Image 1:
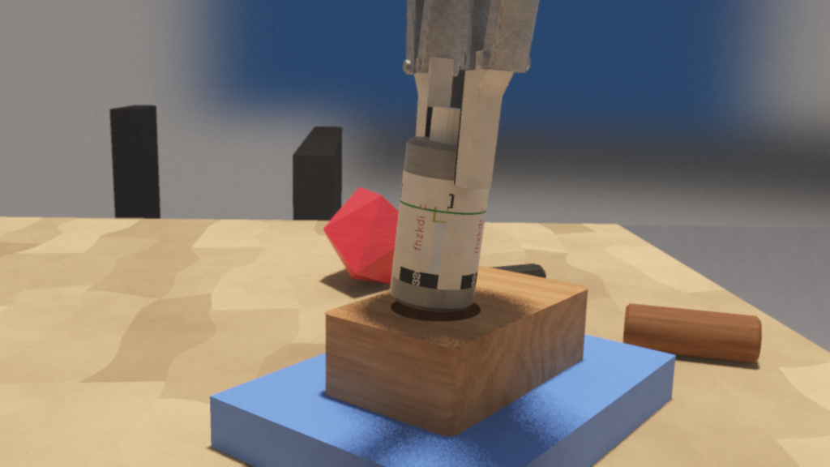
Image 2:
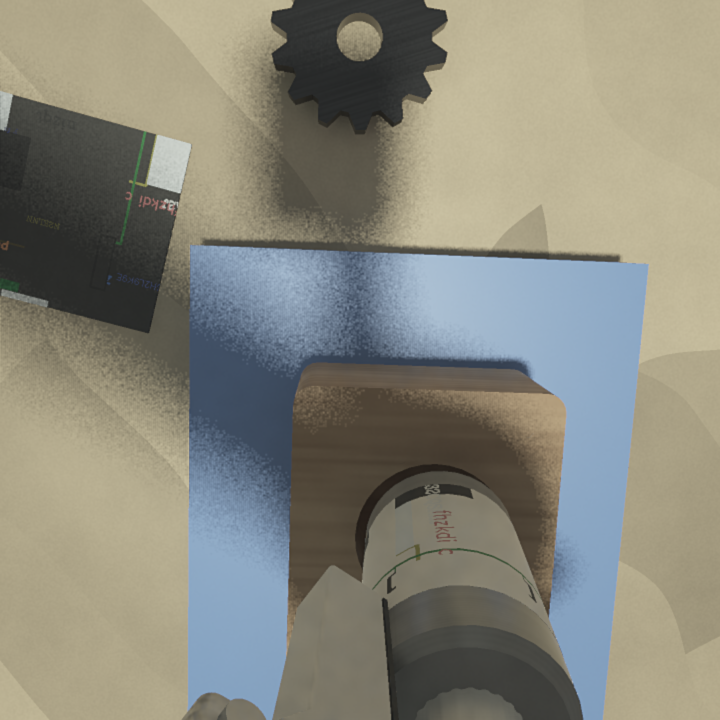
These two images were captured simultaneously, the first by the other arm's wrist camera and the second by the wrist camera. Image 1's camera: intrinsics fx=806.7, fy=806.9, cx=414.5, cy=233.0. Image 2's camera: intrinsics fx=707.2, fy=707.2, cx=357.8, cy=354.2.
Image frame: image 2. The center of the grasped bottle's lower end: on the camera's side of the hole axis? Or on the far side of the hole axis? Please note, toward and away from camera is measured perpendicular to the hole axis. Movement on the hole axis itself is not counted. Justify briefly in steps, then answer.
Image 2: leading end at [438, 536], hole at [431, 537]
Image 1: leading end at [431, 300], hole at [435, 307]
Let g be the gap along the axis, d the offset away from image 2's camera, and s the offset to the right in image 2
s ≈ 1.6 mm
In image 2 it looks 0.2 mm out along the axis: 0.41 g + 0.91 d - 0.01 s = 0.2
In image 1 it looks 2.6 mm out along the axis: 0.96 g + 0.28 d + 0.07 s = 2.6
Solving: g = 2.9 mm, d = -1.1 mm
Answer: camera's side
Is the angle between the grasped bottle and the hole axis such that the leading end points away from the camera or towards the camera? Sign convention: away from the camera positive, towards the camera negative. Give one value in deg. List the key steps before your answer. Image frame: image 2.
If it were straight, the grasped bottle would be seen about 24° from end-on
It's seen about 26° from end-on
Its tail end leans 26 - 24 = 2° away from the camera, so its leading end points towards the camera
Answer: -2
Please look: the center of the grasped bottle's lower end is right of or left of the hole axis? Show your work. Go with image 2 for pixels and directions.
Leading end at [438, 536], hole at [431, 537]
Gap along the axis ≈ 2.9 mm
Pushed straight in, it lands at [437, 531]
Its miss has a component of 7.3 px right
Scale that way ≈ 4.45 px/mm
Offset = 7.3 / 4.45 = 1.6 mm
Answer: right
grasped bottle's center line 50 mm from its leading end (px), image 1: [447, 170]
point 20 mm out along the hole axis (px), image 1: [437, 256]
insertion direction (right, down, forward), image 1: [-0.02, 0.98, 0.20]
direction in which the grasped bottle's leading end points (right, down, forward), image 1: [-0.12, 0.97, 0.19]
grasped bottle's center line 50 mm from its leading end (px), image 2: [460, 687]
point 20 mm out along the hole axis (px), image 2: [444, 579]
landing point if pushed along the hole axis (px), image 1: [430, 308]
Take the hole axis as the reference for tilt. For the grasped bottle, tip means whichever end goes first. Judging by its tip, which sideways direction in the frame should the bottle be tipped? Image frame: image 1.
Right
